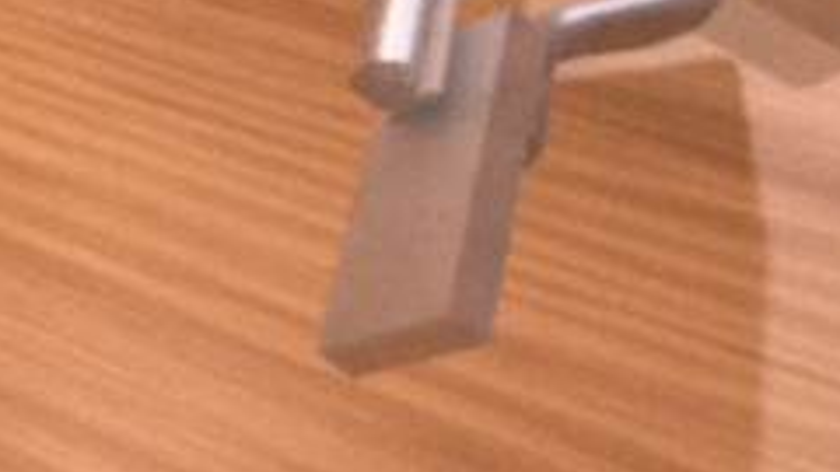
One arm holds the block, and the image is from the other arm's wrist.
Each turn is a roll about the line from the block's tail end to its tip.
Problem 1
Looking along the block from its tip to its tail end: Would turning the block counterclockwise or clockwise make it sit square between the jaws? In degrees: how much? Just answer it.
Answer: counterclockwise, 9°

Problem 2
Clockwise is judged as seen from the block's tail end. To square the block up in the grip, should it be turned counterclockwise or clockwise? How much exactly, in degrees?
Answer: clockwise, 9°

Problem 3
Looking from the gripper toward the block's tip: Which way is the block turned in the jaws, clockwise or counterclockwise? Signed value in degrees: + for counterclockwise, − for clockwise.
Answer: 9

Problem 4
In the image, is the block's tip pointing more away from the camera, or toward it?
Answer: toward

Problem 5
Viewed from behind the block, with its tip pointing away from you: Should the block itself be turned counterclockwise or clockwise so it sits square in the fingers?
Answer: clockwise
